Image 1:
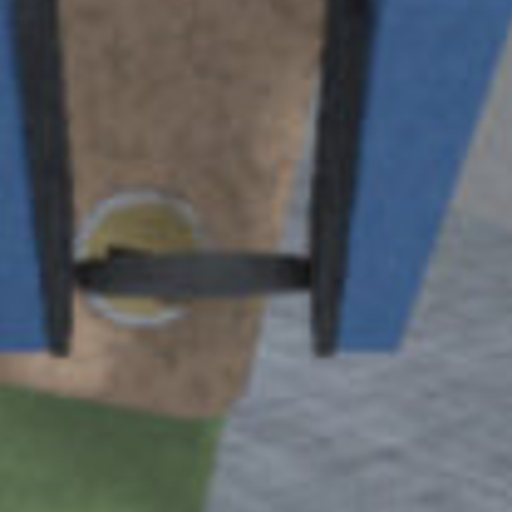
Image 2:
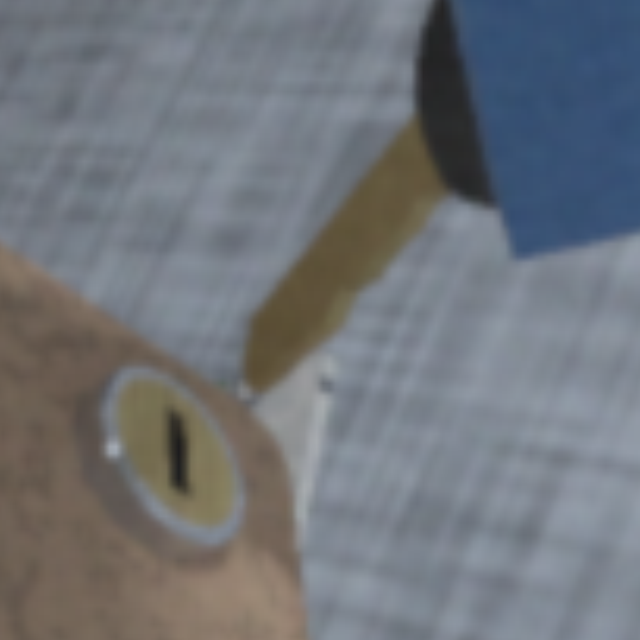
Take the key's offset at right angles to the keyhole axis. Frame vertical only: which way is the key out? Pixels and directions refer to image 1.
Toward the bottom
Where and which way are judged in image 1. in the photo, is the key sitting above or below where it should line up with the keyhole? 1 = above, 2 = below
2
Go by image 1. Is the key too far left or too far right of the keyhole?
right
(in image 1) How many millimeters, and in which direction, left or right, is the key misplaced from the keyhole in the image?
4.1 mm, right
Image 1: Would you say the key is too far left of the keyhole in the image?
No
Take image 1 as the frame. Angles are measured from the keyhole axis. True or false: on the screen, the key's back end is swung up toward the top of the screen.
True
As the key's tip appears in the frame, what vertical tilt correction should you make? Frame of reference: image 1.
Tip tilted up
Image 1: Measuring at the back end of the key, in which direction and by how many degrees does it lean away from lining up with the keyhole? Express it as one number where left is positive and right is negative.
-2°
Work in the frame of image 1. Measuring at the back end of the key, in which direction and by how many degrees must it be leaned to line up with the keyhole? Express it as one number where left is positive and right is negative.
+2°
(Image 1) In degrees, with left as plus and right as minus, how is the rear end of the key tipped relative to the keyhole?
-2°
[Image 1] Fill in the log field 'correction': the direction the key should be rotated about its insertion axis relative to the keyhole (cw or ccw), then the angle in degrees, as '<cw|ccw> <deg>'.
cw 12
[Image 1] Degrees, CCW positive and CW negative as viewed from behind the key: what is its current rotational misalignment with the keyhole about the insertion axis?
12°
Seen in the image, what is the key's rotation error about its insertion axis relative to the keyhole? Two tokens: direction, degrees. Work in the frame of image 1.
anticlockwise 12
